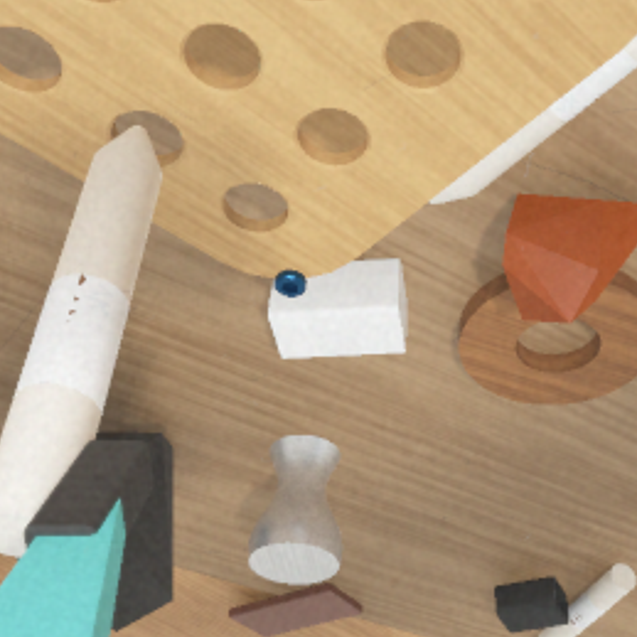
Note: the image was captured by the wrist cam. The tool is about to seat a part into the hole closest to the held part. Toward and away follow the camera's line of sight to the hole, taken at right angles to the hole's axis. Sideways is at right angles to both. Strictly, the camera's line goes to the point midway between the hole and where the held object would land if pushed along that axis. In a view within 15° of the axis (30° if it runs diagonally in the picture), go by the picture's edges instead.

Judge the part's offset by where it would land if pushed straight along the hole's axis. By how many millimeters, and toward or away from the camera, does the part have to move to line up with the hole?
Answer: 5.5 mm away from the camera.
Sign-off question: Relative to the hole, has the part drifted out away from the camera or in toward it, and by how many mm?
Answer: In toward the camera, 5.5 mm
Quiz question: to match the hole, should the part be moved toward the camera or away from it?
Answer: Away from it
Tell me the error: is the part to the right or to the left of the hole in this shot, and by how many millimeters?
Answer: To the left, 1.7 millimeters
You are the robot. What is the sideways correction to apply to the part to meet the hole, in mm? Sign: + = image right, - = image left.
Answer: +1.7 mm
